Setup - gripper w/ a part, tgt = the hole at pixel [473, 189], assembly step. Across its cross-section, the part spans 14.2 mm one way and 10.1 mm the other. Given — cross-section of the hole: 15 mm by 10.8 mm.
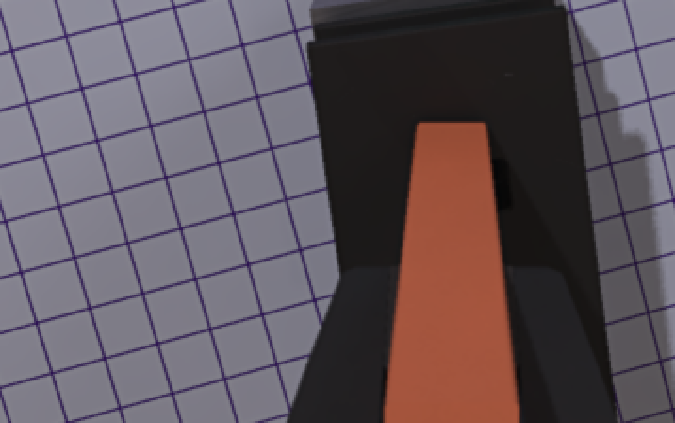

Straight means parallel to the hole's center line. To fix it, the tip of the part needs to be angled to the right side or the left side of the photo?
It needs to be angled to the left side.

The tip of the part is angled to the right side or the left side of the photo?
It is angled to the right side.

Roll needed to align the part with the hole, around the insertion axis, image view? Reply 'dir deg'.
ccw 8

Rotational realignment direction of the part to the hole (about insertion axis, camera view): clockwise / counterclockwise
counterclockwise

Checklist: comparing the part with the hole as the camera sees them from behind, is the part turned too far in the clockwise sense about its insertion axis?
Yes

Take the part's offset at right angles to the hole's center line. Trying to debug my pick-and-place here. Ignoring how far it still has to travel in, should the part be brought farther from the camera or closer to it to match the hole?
Farther

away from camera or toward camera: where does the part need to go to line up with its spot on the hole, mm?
away from camera, 11 mm

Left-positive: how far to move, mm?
-3 mm

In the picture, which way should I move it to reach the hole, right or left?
right

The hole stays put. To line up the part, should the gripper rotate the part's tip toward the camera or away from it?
Rotate the tip 2° toward the camera.

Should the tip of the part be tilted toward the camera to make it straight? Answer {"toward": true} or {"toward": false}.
{"toward": true}
